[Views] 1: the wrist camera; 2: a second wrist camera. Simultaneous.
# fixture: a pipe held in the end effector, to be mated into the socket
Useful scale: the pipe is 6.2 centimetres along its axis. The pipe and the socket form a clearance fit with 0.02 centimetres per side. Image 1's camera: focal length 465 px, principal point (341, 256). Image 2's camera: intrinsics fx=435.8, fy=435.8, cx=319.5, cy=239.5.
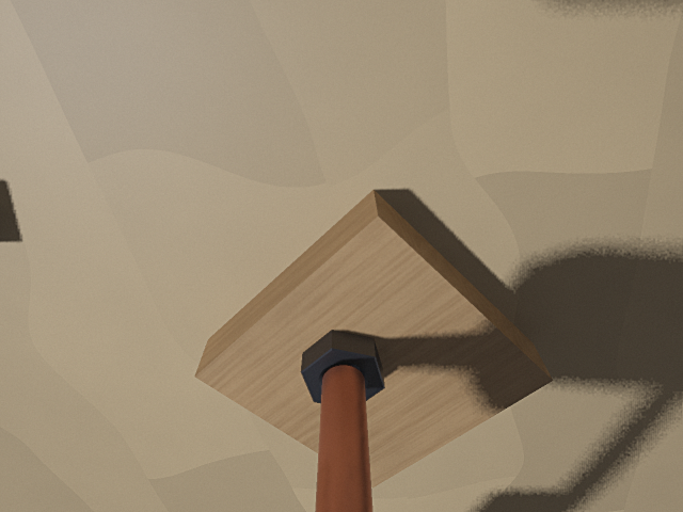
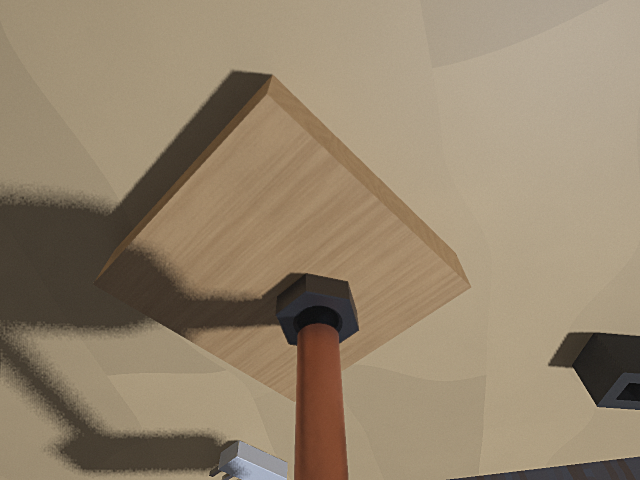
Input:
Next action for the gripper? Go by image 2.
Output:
Swing the pipe's back end 4 deg closer to the camera, pivoting on its tip. Move the pipe 2.9 mm closer to the camera. Then push it straight in.
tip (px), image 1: (343, 382)
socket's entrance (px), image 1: (343, 381)
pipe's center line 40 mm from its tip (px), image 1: (344, 502)
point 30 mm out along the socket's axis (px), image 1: (344, 466)
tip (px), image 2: (318, 337)
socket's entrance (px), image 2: (317, 323)
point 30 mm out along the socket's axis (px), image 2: (319, 406)
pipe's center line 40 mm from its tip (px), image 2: (320, 467)
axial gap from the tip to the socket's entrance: 3.1 mm
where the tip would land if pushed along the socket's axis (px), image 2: (318, 330)
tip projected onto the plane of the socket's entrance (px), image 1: (343, 374)
